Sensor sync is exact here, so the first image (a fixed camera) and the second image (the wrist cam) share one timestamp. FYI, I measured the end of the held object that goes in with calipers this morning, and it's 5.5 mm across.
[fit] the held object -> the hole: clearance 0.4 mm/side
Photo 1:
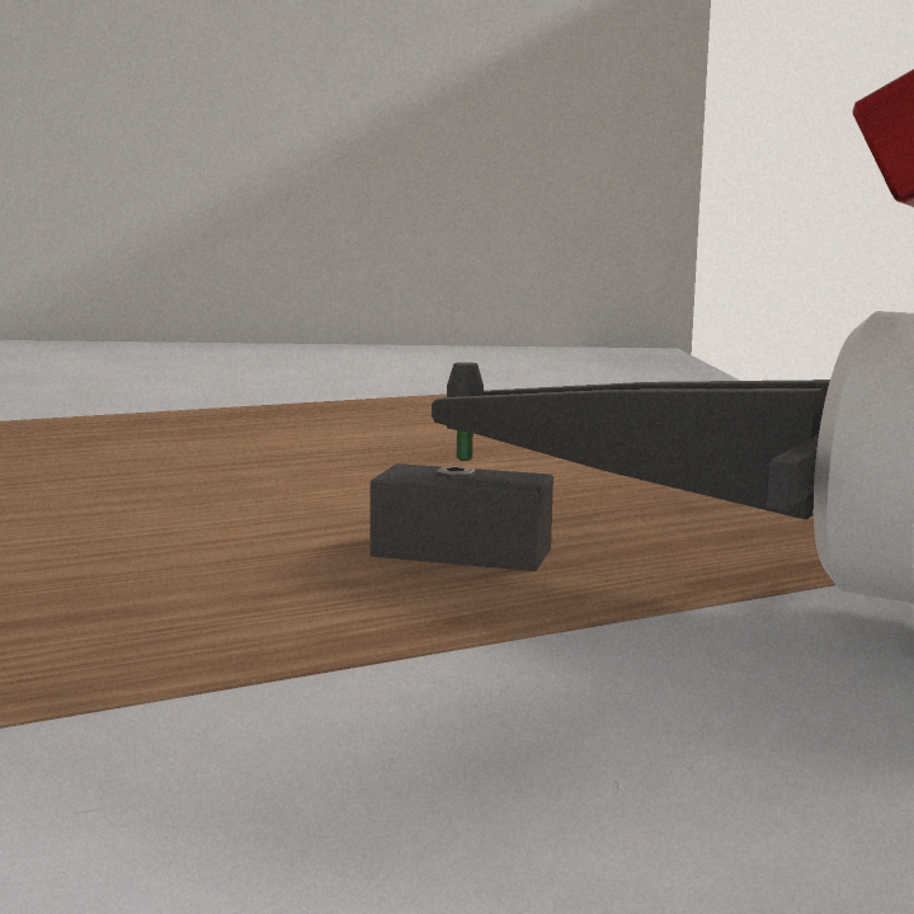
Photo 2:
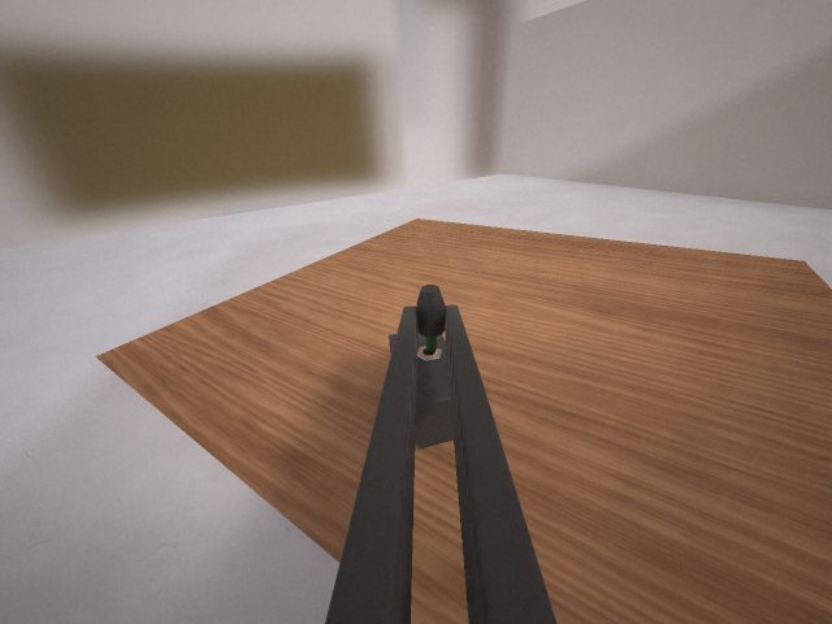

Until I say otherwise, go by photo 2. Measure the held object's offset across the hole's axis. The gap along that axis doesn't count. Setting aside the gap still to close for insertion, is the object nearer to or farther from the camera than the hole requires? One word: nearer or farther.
nearer
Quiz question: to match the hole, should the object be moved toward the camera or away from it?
Away from it
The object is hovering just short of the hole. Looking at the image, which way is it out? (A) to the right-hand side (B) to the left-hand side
A
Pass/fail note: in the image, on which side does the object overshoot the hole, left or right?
Right
